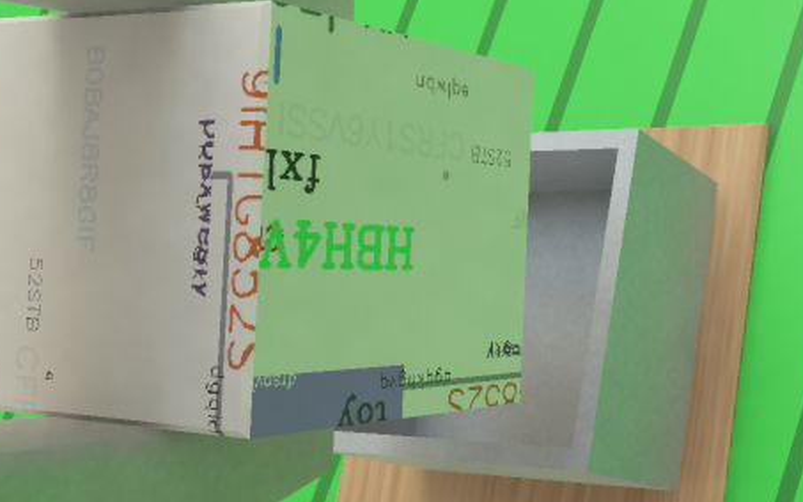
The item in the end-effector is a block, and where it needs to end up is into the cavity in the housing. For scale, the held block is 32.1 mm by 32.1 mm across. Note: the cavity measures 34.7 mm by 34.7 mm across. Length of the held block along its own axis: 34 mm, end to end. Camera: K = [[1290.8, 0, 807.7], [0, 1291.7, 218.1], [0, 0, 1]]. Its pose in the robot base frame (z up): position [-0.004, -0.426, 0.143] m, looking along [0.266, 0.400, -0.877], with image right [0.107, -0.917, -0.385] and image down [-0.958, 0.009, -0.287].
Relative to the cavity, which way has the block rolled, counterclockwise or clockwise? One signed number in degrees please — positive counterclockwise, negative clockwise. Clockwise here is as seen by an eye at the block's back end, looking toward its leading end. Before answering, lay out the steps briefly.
Across its leading end, its midline runs from (391, 385) to (405, 79)
Matched to the cavity, that would run from (394, 385) to (402, 79)
So it's rolled about 1° clockwise
=> -1
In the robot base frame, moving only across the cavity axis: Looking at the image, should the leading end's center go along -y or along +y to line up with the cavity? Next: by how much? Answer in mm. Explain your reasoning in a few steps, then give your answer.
Move down in the image ≈ 3.1 mm, along [-0.96, 0.29, 0.00]
Move farther from the camera ≈ 6.3 mm, along [0.29, 0.96, 0.00]
y: 3.1 × 0.29 + 6.3 × 0.96 = 6.9 mm
=> +y, 6.9 mm
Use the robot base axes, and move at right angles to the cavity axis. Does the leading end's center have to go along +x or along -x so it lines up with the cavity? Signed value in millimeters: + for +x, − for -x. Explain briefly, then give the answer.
Move down in the image ≈ 3.1 mm, along [-0.96, 0.29, 0.00]
Move farther from the camera ≈ 6.3 mm, along [0.29, 0.96, 0.00]
x: 3.1 × -0.96 + 6.3 × 0.29 = -1.1 mm
=> -1.1
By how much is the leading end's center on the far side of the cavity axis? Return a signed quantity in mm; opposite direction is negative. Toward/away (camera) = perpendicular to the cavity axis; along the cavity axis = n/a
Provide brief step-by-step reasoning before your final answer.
Leading end at (398, 231), cavity at (470, 291)
Gap along the axis ≈ 21.4 mm
Pushed straight in, it lands at (520, 282)
Its miss has a component of 42.4 px closer to the camera
Scale that way ≈ 6.76 px/mm
Offset = 42.4 / 6.76 = 6.3 mm
=> -6.3
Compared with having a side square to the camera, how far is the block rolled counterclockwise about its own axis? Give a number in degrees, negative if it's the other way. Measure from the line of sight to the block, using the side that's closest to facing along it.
1
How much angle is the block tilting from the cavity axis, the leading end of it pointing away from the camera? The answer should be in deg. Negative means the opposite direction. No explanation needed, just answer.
4
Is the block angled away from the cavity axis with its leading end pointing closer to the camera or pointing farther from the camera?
farther
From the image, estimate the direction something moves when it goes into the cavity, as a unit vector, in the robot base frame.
[0.00, 0.00, -1.00]
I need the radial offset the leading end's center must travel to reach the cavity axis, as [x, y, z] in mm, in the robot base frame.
[-1.1, 6.9, 0.0]
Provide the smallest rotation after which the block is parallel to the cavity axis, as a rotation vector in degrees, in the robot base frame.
[0, 14, 0]
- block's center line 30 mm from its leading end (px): (142, 216)
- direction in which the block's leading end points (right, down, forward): [0.39, 0.05, 0.92]
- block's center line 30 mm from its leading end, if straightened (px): (153, 129)
